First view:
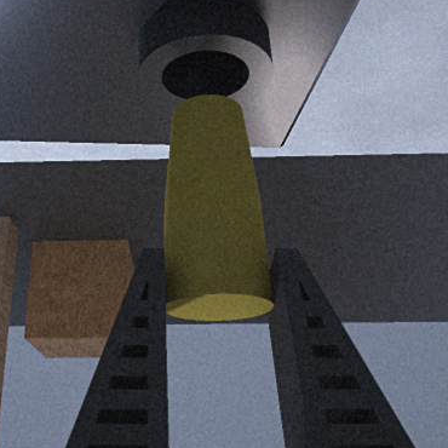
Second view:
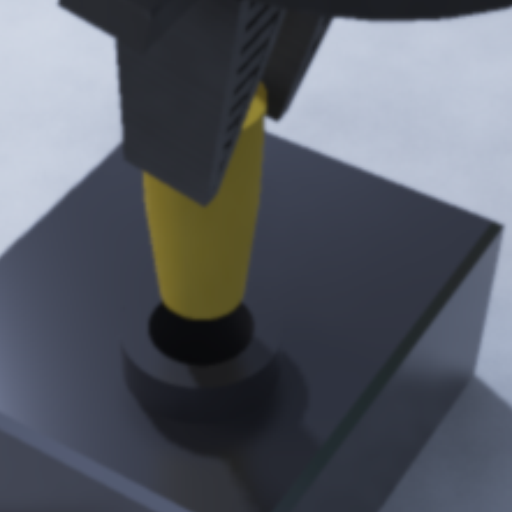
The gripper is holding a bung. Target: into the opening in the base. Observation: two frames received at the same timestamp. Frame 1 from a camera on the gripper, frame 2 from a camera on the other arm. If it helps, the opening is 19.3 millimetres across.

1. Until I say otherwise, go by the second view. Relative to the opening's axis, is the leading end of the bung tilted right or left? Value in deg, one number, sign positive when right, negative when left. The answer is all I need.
0
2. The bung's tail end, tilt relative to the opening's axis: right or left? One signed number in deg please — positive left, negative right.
0
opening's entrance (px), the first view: [205, 77]
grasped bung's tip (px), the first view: [207, 113]
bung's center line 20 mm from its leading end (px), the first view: [212, 200]
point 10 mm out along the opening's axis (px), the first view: [207, 116]
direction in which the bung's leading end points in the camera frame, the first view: [0.00, -0.88, 0.47]
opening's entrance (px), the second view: [201, 326]
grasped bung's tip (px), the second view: [202, 288]
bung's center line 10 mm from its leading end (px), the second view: [202, 246]
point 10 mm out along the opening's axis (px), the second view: [201, 286]
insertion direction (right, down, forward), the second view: [0.02, 0.68, 0.74]
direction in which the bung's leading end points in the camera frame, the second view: [0.02, 0.68, 0.74]
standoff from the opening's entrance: 9.6 mm
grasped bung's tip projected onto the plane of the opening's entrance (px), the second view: [202, 327]
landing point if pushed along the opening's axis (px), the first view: [205, 76]
